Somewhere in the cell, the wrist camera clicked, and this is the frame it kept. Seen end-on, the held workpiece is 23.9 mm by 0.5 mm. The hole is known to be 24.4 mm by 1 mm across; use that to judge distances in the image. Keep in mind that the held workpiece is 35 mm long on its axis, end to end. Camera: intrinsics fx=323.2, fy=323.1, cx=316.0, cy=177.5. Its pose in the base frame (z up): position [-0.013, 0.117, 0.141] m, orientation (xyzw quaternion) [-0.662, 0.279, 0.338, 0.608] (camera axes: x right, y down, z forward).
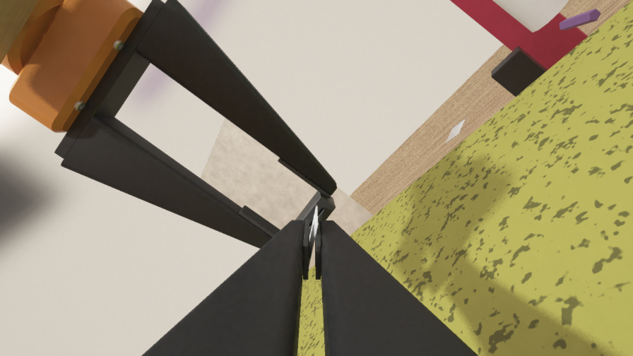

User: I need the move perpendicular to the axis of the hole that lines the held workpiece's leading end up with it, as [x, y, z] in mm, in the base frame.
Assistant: [-1.7, -0.1, 0.9]
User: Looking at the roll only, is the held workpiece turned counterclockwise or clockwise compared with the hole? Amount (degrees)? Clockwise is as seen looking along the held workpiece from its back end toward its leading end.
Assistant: 25° counterclockwise
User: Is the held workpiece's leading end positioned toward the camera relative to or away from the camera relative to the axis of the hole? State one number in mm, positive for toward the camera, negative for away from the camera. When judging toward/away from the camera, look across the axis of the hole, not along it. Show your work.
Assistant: Leading end at [311, 227], hole at [308, 227]
Gap along the axis ≈ 2.0 mm
Pushed straight in, it lands at [311, 226]
Its miss has a component of 1.6 px toward the camera
Scale that way ≈ 1.92 px/mm
Offset = 1.6 / 1.92 = 0.8 mm
Answer: 0.8
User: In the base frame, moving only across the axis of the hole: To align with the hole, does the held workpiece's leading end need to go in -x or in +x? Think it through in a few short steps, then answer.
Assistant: Move right ≈ -1.7 mm, along [0.59, 0.05, -0.81]
Move away from the camera ≈ 0.8 mm, along [-0.81, 0.04, -0.59]
x: -1.7 × 0.59 + 0.8 × -0.81 = -1.7 mm
Answer: -x
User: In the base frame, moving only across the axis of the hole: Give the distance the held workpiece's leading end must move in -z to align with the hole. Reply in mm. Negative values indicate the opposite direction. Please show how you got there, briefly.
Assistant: Move right ≈ -1.7 mm, along [0.59, 0.05, -0.81]
Move away from the camera ≈ 0.8 mm, along [-0.81, 0.04, -0.59]
z: -1.7 × -0.81 + 0.8 × -0.59 = 0.9 mm
Answer: -0.9
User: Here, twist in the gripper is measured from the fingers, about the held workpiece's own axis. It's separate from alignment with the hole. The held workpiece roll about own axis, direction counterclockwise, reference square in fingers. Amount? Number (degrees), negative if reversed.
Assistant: -11
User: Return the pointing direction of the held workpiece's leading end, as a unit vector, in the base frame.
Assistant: [0.00, 1.00, 0.07]
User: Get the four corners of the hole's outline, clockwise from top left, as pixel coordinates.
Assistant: [322, 208], [323, 209], [294, 246], [293, 245]
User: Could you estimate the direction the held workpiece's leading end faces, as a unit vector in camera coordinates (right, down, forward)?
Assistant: [-0.01, -0.14, 0.99]
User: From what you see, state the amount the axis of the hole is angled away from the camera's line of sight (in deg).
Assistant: 17
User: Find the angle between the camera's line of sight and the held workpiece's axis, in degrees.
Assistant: 17
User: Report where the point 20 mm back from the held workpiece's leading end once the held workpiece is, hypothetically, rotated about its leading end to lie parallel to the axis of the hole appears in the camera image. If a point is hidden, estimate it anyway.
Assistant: [311, 240]
